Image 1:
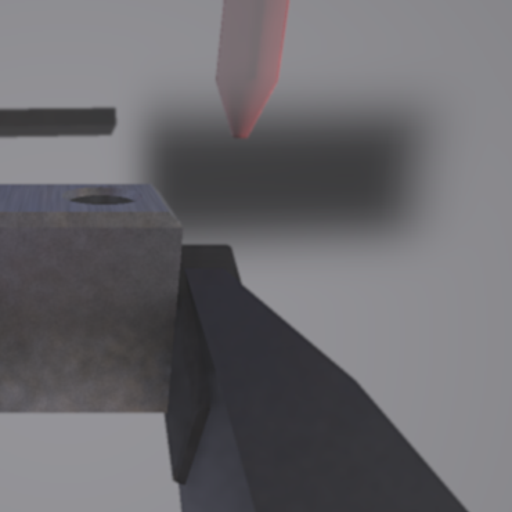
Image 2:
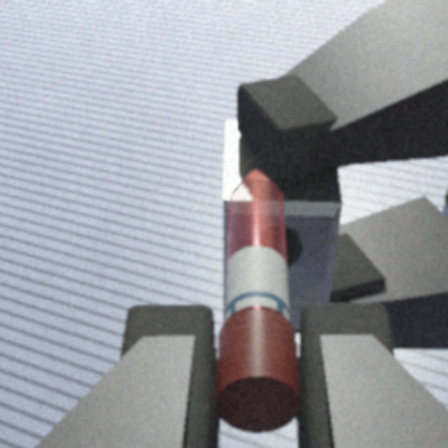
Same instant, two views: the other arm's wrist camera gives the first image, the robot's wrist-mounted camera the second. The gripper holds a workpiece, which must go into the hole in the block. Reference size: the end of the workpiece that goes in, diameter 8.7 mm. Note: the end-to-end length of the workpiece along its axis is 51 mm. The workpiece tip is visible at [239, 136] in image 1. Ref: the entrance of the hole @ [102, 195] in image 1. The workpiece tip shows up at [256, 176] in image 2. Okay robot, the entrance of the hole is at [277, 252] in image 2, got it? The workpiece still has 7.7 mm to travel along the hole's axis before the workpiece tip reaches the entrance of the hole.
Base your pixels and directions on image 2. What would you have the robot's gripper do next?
Move the workpiece 3.4 mm to the right and 21.0 mm away from the viewer. Then guide it straight in.
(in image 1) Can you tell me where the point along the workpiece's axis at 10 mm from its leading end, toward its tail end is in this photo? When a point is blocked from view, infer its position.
[248, 63]
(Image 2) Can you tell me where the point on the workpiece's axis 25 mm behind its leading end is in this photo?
[256, 270]
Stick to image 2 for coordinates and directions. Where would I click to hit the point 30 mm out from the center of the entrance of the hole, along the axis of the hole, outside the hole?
[281, 361]
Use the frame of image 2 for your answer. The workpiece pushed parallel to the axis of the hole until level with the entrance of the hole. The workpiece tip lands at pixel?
[255, 151]
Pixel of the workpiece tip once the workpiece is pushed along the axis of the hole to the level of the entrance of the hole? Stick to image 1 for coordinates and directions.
[233, 188]
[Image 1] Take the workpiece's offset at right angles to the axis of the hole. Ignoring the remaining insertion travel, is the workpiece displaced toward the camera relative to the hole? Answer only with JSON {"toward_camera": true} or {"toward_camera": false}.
{"toward_camera": false}
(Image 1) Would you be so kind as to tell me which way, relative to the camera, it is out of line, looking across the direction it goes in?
Away from the camera
